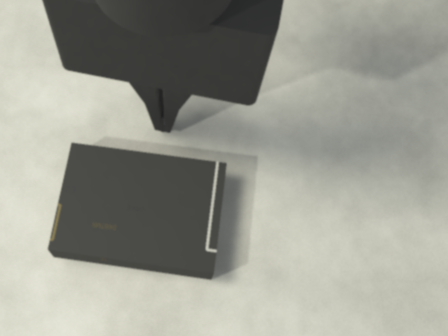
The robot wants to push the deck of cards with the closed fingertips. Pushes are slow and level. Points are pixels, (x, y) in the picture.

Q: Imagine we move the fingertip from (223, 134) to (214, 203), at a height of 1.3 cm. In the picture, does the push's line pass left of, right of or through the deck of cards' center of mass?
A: Right of it

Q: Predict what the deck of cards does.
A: It slides, and turns clockwise by about 25° (seen from above).
